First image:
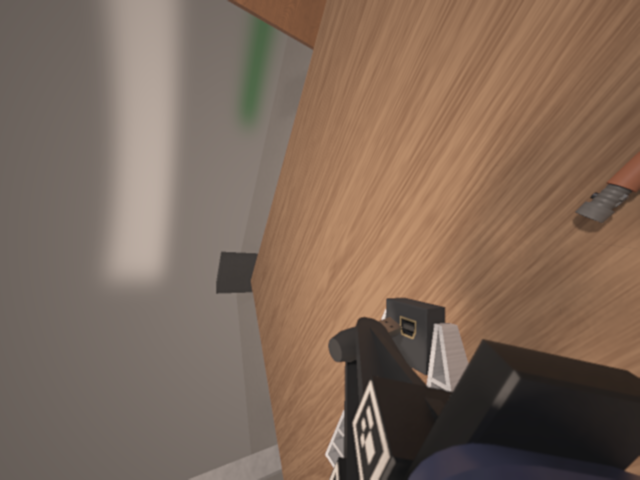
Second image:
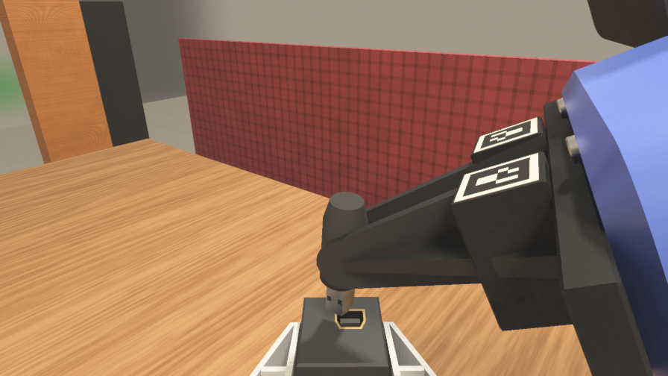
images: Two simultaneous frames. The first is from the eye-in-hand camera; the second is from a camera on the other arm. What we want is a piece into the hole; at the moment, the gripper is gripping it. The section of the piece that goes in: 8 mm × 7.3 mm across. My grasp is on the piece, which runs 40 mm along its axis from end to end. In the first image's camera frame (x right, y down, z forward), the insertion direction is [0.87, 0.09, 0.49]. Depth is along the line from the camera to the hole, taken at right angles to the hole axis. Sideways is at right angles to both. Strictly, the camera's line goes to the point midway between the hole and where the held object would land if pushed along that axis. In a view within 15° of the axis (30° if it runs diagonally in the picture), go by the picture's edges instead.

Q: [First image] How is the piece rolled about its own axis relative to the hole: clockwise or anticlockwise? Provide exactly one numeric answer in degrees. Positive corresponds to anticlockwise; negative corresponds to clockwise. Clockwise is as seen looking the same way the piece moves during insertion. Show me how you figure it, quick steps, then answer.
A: Across its tip, its midline runs from [388, 322] to [400, 332]
Matched to the hole, that would run from [387, 325] to [400, 329]
So it's rolled about 23° clockwise
So: -23
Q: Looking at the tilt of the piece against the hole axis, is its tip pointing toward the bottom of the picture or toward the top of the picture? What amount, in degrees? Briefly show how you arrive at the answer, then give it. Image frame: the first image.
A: Tip at [394, 327]
30 mm back along its center line: [351, 343]
If it were straight, that would be at [348, 334]
The difference has a component of 9.6 px toward the bottom of the picture
At about 2.42 px/mm, that's 9.6 / 2.42 = 4.0 mm
Its tail end leans asin(4.0 / 30) = 8° that way, so its tip points toward the top of the picture
So: 8° up
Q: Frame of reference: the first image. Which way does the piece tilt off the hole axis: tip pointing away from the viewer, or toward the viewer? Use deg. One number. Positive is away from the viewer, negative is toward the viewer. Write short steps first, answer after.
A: If it were straight, the piece would be seen about 44° from end-on
It's seen about 43° from end-on
Its tail end leans 44 - 43 = 1° toward the viewer, so its tip points away from the viewer
So: 1
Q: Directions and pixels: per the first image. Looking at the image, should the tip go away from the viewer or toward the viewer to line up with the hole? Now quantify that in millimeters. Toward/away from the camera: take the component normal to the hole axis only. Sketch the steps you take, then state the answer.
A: The first image: tip at [394, 327], hole at [407, 327]
The second image: tip at [337, 306], hole at [350, 318]
Let g be the gap along the axis, d the offset away from the first image's camera, and s the offset downward in the first image
s ≈ -1.2 mm
In the first image it looks 6.6 mm out along the axis: 0.65 g + 0.76 d + 0.01 s = 6.6
In the second image it looks 3.9 mm out along the axis: 0.76 g - 0.28 d - 0.59 s = 3.9
Solving: g = 5.6 mm, d = 3.9 mm
So: 3.9 mm toward
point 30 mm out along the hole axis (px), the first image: [363, 334]
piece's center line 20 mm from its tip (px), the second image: [342, 257]
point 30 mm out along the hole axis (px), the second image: [350, 238]
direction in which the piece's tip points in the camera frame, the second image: [-0.06, 0.87, 0.49]
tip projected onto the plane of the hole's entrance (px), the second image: [338, 319]
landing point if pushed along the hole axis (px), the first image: [401, 326]
